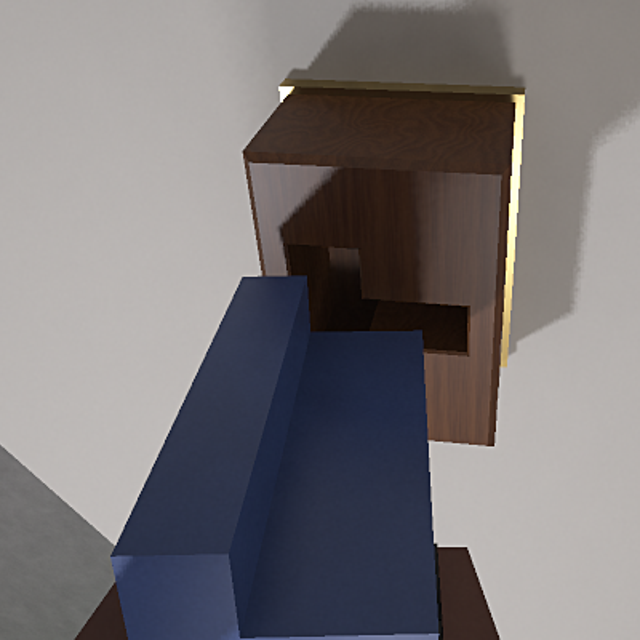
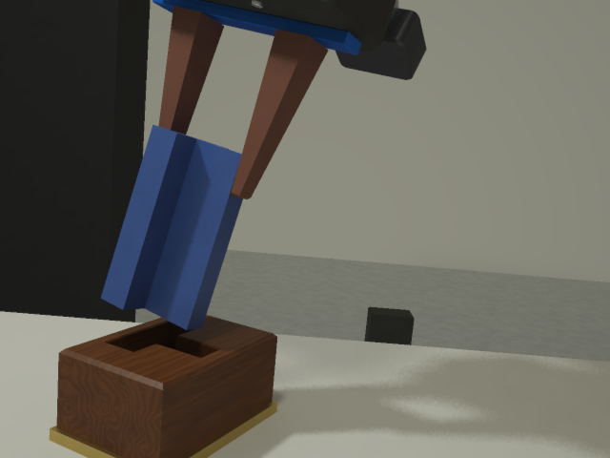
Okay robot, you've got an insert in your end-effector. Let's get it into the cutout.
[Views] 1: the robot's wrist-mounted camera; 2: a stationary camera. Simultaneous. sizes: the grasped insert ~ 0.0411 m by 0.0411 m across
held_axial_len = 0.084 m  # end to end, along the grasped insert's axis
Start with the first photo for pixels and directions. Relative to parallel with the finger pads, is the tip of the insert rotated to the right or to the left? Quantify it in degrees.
0°

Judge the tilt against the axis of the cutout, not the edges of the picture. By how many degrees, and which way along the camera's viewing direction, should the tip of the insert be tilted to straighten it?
12° toward the camera

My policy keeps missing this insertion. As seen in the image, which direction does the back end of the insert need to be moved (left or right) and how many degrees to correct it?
Left, 6 degrees

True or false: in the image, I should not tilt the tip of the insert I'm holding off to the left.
True
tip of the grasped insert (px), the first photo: [336, 353]
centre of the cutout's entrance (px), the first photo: [380, 325]
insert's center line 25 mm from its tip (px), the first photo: [327, 414]
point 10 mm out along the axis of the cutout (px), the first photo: [372, 350]
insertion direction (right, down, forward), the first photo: [0.14, -0.54, 0.83]
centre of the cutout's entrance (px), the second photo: [173, 341]
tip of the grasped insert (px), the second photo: [161, 312]
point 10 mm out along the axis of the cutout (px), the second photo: [174, 321]
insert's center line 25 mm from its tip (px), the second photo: [177, 263]
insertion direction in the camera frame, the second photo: [-0.09, 0.98, 0.18]
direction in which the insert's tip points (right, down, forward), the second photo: [-0.31, 0.95, 0.10]
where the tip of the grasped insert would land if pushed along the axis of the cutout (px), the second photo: [160, 337]
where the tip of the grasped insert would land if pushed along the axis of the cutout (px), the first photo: [347, 322]

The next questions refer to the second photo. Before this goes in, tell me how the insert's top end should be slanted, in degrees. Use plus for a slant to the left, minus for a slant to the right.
+14°
